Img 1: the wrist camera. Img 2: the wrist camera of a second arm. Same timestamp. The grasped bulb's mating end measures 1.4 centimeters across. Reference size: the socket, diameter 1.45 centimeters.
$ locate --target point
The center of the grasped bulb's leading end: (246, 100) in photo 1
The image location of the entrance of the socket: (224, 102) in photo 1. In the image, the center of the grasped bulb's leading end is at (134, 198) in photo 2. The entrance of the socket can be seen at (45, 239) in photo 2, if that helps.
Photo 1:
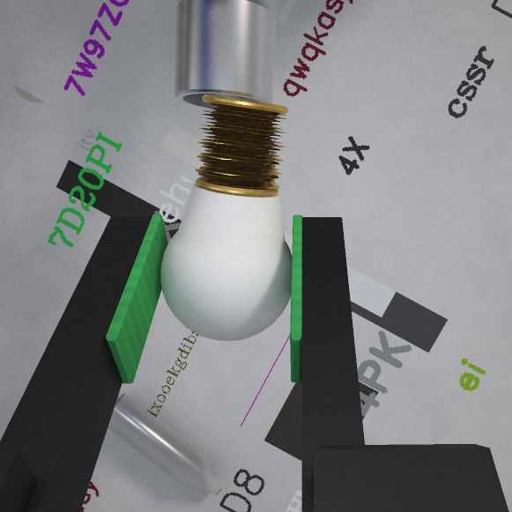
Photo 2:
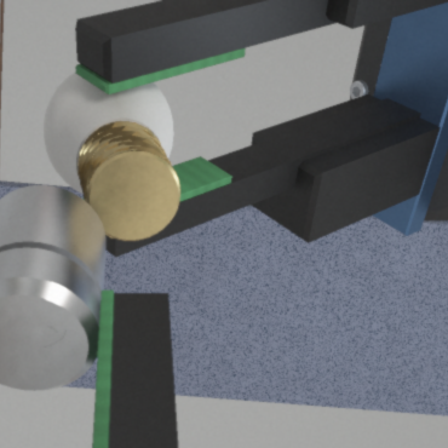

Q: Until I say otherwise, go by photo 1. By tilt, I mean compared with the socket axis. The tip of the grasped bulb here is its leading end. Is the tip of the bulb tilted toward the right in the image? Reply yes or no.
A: yes

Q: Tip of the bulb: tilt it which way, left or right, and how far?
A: 3.3° to the left

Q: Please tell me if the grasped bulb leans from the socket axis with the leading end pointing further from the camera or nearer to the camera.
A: Nearer

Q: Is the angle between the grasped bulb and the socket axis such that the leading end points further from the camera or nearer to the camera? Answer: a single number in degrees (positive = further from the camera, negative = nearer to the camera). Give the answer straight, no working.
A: -9.4

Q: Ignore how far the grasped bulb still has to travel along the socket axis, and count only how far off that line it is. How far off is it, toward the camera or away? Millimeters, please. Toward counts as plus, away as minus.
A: +13.4 mm
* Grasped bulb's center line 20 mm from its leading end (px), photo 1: (233, 225)
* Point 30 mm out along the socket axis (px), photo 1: (218, 267)
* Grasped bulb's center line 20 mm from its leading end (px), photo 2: (115, 150)
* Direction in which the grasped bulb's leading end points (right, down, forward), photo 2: [0.15, 0.59, -0.80]
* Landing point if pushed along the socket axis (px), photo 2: (134, 205)
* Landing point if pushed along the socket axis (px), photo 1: (246, 88)

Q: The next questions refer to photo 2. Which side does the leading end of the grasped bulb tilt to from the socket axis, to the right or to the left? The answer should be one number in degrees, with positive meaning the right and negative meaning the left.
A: 8.2

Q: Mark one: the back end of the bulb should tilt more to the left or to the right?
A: right
